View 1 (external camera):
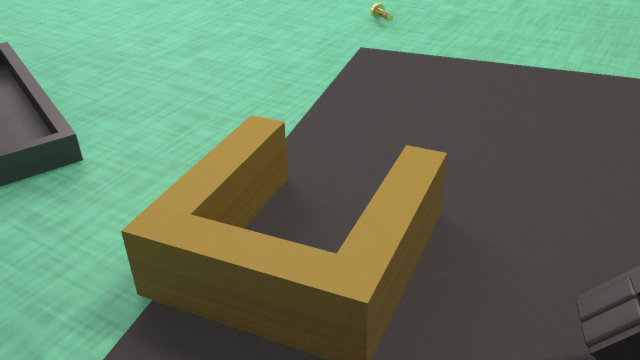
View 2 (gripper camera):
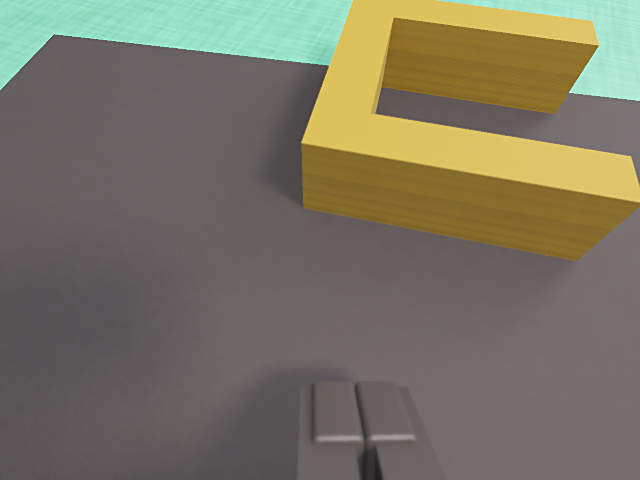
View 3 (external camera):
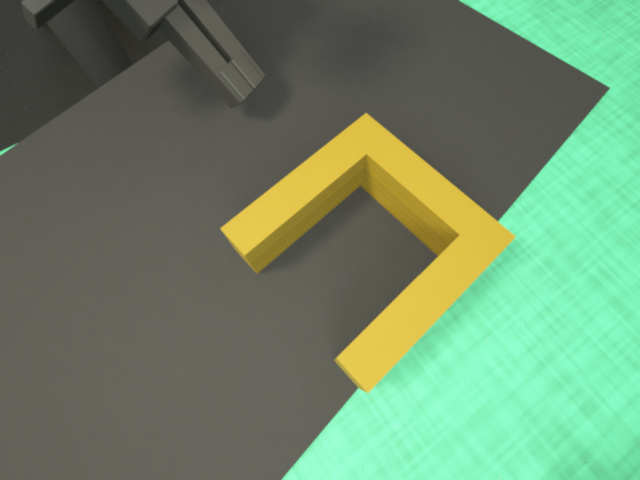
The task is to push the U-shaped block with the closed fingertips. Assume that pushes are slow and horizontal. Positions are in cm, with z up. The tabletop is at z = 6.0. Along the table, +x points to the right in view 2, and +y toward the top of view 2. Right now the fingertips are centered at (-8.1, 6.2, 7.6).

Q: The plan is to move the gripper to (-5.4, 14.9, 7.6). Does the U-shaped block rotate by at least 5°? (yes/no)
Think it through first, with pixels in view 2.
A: The push goes from (353, 415) to (416, 154).
In view 2, it goes mostly up.
The center of mass is at (430, 106).
The push's line passes through the center of mass.
Pushing up, through the center of mass, slides it with almost no turn.
Answer: no
